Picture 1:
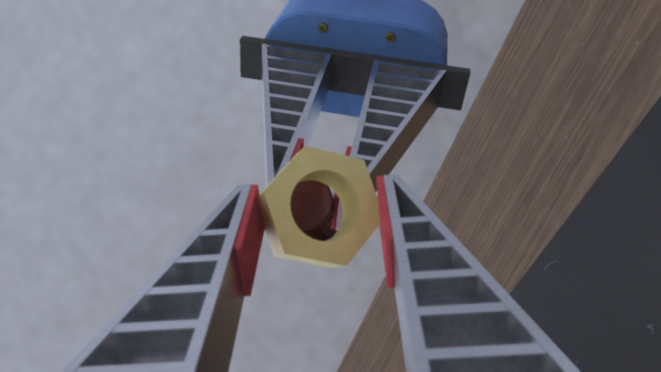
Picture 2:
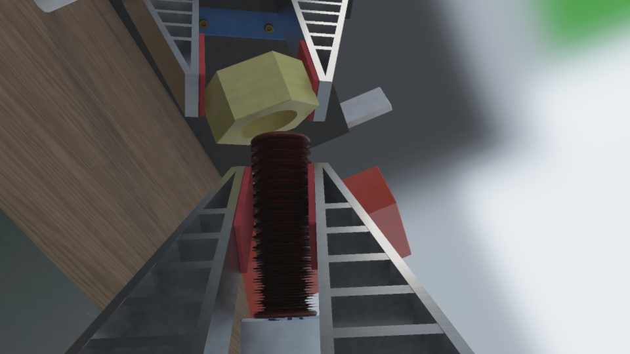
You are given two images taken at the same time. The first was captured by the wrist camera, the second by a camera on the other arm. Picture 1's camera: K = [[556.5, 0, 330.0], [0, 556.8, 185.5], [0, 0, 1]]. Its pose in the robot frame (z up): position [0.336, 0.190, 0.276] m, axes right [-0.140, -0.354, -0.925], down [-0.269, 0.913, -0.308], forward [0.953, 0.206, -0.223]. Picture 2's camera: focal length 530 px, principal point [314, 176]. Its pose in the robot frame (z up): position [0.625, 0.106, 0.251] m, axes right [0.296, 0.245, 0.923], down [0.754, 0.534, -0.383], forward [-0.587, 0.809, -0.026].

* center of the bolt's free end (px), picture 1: [303, 201]
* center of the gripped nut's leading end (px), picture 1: [311, 212]
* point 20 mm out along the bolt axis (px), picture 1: [296, 191]
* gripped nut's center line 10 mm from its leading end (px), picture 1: [319, 208]
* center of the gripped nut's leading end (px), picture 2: [268, 124]
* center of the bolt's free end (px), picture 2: [280, 140]
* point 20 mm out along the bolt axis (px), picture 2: [278, 82]
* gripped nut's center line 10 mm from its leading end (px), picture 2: [258, 97]
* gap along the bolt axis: 7 mm
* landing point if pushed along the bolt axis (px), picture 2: [268, 144]
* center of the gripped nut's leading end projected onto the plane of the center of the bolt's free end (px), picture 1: [313, 215]
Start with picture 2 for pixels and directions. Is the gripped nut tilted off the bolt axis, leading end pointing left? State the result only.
no
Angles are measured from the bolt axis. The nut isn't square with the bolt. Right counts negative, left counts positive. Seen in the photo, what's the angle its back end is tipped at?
19°
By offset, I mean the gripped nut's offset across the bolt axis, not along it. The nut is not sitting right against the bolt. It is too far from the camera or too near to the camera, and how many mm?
Too far from the camera, by 4 mm.
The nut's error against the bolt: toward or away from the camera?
Away
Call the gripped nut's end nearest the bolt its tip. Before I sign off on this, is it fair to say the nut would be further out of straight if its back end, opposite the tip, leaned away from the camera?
No
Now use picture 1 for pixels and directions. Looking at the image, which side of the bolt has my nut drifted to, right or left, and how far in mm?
Right, 3 mm
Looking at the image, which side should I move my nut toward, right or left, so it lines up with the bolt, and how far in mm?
Left, 3 mm
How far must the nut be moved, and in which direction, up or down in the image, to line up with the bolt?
5 mm up
